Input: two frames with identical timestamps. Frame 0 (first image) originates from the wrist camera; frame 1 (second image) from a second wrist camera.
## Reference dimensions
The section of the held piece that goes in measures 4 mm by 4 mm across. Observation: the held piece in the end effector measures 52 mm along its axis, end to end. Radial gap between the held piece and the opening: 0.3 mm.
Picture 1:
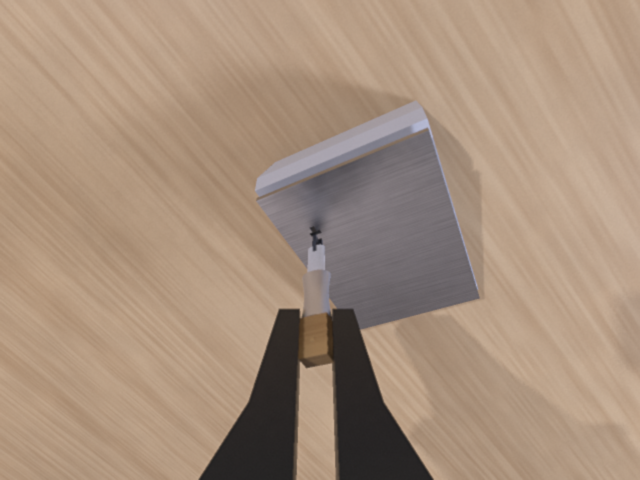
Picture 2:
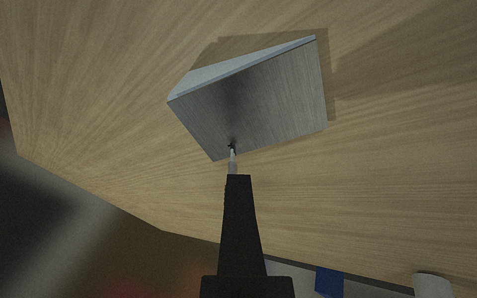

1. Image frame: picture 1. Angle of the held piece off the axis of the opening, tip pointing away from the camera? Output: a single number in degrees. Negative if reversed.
0
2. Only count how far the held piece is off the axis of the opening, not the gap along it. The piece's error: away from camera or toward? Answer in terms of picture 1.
Away from the camera.
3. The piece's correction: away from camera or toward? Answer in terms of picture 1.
Toward the camera.
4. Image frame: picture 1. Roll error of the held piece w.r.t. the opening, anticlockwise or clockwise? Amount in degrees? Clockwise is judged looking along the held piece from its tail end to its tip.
Can't tell exactly from this view: probably between 18 degrees clockwise and 13 degrees anticlockwise. I'd look again from closer, or from another side.
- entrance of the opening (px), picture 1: (313, 230)
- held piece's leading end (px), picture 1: (316, 238)
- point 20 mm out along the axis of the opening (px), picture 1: (313, 269)
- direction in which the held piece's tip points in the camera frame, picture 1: [0.00, -0.70, 0.71]
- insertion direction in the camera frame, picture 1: [0.00, -0.70, 0.71]
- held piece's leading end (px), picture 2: (233, 146)
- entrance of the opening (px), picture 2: (230, 145)
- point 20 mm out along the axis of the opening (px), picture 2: (229, 164)
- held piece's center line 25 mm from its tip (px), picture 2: (232, 172)
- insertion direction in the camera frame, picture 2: [0.00, -0.70, 0.71]
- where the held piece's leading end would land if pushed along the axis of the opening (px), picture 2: (233, 144)
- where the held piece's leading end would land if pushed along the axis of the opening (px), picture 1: (316, 234)
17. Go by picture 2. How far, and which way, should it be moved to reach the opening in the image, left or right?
2.0 mm left
